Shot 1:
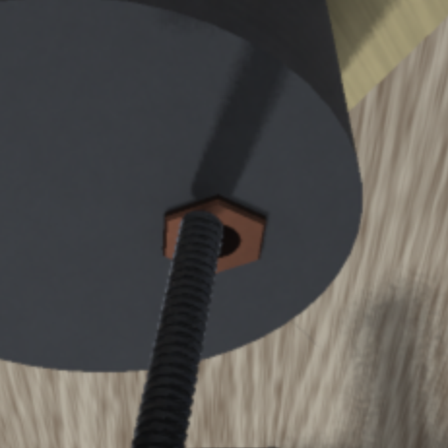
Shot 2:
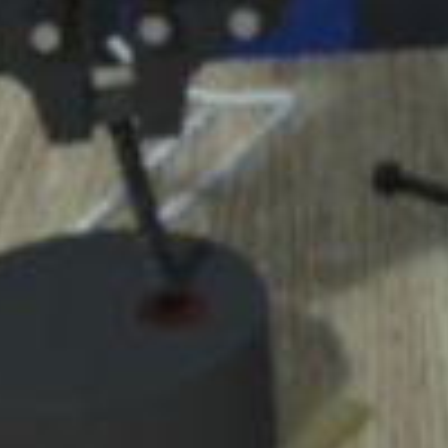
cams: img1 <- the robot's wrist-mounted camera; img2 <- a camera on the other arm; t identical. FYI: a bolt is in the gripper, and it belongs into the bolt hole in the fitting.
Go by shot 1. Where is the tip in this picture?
(202, 223)
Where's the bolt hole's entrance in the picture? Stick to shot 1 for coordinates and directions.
(213, 241)
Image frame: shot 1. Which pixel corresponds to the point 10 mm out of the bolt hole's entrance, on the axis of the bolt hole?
(215, 313)
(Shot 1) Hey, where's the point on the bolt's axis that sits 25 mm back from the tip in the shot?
(160, 433)
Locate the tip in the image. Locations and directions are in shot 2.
(165, 282)
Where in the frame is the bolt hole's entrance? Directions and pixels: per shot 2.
(171, 303)
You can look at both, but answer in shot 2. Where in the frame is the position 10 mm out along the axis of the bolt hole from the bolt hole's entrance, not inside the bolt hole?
(166, 254)
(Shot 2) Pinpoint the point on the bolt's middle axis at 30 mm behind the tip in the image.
(123, 134)
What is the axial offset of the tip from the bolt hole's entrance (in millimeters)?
2 mm
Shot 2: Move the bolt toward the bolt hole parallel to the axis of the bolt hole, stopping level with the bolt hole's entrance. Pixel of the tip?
(166, 290)
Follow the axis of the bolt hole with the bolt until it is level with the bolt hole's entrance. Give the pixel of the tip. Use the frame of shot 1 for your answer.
(202, 212)
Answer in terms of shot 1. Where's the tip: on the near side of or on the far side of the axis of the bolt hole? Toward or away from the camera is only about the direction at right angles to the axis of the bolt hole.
Near side
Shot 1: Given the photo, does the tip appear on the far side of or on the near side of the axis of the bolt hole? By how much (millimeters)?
Near side, 5 mm
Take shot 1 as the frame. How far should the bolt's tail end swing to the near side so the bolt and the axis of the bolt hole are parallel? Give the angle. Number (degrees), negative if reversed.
0
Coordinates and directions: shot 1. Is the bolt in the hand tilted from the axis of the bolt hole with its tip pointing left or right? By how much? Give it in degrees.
Right, 9°
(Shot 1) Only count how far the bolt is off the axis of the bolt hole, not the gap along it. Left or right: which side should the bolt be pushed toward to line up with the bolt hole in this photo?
right
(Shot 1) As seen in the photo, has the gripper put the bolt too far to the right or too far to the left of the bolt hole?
It has put it too far to the left.
